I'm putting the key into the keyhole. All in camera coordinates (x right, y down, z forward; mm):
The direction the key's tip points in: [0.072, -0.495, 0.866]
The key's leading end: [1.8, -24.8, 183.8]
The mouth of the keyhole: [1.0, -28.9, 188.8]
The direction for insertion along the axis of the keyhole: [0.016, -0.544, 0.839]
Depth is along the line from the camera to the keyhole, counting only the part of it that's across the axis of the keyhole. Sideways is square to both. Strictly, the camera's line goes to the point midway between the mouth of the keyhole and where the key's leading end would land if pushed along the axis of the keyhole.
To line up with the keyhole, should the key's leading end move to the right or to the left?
Left
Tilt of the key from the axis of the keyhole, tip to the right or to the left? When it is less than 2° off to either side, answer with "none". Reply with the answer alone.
Right
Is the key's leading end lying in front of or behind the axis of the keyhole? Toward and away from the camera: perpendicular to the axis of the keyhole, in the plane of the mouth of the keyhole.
Behind
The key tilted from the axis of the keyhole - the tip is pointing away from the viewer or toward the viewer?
Away
